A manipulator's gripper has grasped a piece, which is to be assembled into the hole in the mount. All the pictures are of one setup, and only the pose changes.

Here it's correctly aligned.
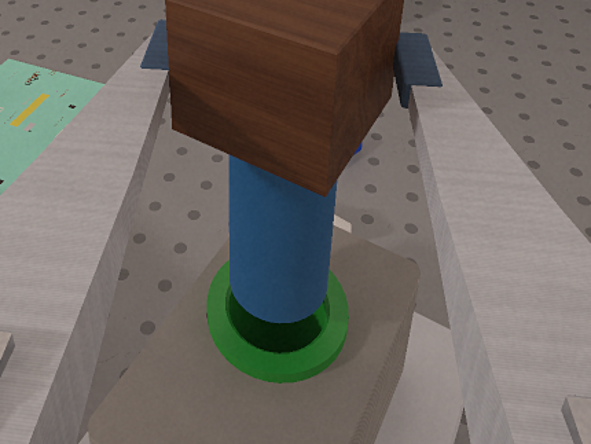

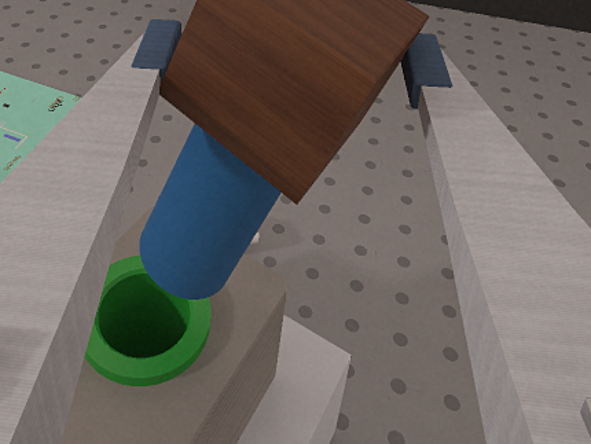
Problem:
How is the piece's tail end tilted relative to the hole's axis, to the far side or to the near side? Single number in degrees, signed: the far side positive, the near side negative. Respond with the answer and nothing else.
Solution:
-5

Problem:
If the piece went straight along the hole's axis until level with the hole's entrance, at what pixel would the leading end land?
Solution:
(181, 315)

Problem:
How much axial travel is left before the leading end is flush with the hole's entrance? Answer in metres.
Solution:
0.0247 m

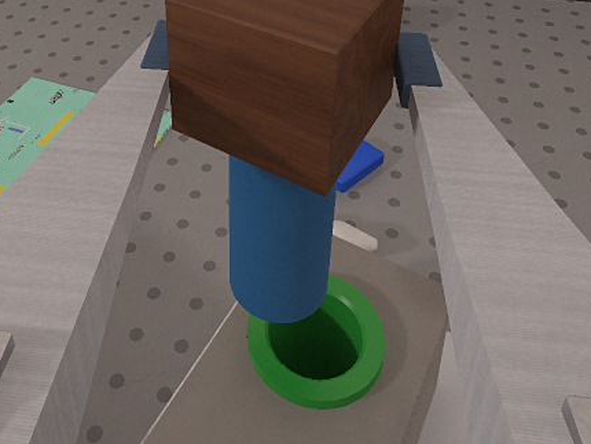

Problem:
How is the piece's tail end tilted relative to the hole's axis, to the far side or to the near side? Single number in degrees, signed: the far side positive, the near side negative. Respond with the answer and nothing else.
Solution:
0

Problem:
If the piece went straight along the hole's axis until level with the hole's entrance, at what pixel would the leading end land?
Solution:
(277, 334)

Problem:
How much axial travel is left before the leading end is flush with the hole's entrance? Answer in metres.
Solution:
0.0218 m
